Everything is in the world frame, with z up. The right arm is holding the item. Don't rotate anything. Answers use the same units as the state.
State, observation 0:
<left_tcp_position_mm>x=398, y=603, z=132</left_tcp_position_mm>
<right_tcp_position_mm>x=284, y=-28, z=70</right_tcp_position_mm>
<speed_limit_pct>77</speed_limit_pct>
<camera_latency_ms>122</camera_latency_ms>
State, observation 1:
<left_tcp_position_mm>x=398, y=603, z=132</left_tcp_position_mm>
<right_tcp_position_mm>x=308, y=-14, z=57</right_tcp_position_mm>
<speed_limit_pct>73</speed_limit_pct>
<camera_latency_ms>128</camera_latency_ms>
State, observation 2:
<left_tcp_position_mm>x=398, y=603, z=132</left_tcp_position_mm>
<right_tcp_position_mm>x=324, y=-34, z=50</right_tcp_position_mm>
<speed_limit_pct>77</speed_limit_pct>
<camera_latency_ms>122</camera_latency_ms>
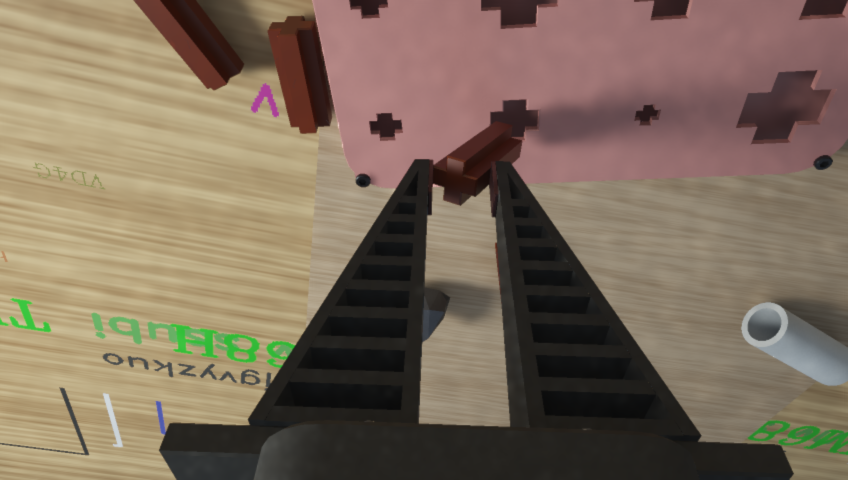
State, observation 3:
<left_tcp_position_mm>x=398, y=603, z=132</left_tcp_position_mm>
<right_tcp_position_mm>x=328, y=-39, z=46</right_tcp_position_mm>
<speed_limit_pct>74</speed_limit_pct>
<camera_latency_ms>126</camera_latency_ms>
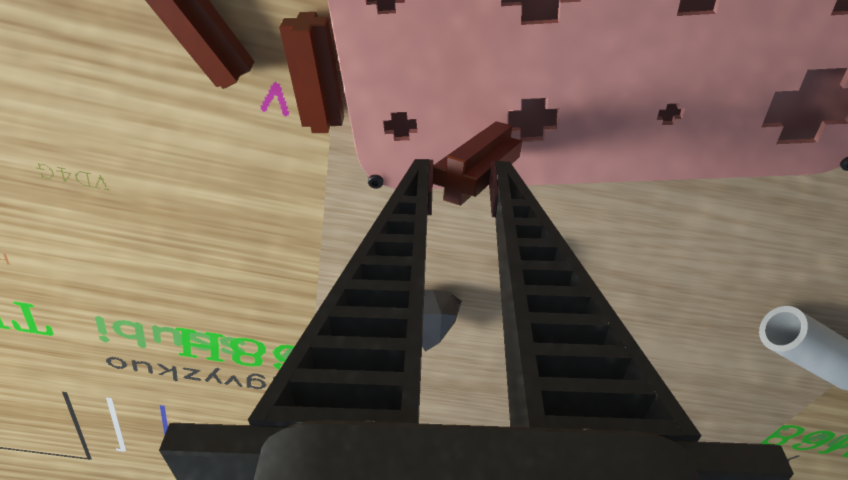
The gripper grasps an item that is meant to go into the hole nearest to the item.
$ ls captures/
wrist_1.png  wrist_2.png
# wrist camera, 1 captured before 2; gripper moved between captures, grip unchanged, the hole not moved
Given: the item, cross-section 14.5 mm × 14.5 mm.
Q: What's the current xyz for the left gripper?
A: x=398, y=603, z=132
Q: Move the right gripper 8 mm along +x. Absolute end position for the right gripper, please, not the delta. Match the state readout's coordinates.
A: x=336, y=-39, z=46
